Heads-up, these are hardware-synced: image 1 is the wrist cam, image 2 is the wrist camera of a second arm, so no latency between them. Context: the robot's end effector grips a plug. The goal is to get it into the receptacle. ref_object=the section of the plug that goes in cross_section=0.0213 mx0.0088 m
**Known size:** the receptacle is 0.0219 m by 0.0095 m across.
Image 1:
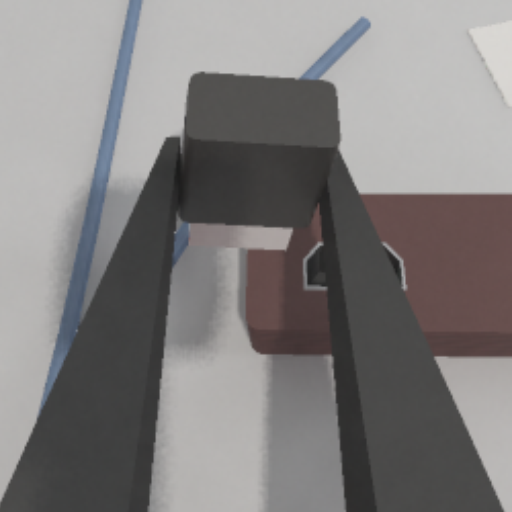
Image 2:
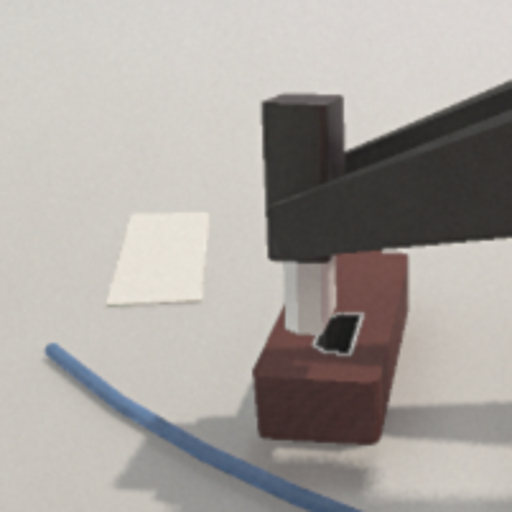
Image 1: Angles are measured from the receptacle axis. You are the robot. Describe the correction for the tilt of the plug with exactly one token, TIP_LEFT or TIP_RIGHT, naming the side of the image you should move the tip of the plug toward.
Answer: TIP_RIGHT
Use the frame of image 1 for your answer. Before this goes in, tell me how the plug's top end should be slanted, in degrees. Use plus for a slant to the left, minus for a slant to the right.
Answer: +9°
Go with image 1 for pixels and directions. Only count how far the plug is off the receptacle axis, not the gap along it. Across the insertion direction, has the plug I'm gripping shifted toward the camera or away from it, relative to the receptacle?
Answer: It has shifted away from the camera.
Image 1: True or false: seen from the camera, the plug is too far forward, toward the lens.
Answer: False
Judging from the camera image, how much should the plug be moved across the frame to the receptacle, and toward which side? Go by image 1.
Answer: 26 mm toward the right
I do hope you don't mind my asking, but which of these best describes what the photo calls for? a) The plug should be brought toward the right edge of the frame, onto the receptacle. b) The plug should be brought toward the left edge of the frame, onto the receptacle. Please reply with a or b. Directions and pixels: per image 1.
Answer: a
